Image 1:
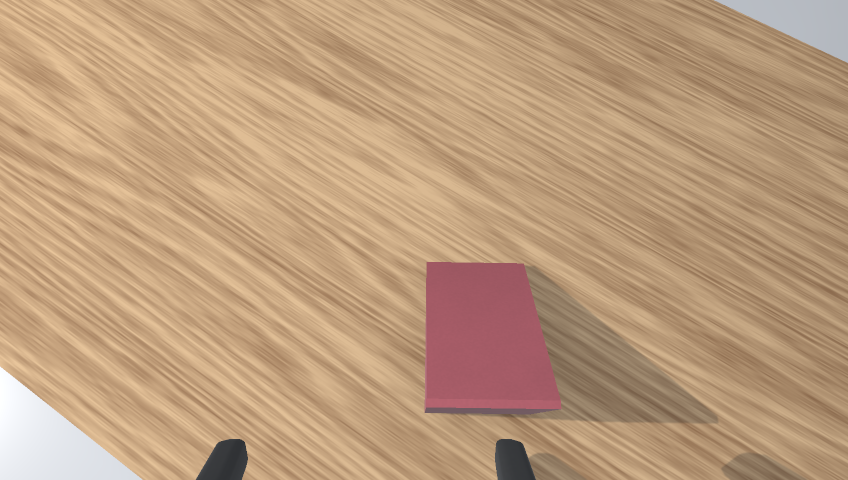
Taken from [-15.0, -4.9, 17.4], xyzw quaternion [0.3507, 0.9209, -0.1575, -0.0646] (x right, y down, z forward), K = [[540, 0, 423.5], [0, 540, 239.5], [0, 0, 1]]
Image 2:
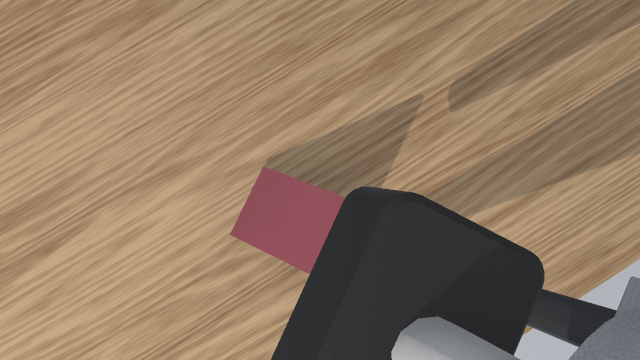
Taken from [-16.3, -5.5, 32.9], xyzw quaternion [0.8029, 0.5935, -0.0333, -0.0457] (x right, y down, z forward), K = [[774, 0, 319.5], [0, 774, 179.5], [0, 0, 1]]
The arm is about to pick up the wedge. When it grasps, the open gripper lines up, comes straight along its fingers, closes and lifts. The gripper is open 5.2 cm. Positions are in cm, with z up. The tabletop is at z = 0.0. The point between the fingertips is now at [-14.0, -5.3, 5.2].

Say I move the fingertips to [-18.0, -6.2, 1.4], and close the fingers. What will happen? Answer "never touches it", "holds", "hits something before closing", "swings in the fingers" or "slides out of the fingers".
holds
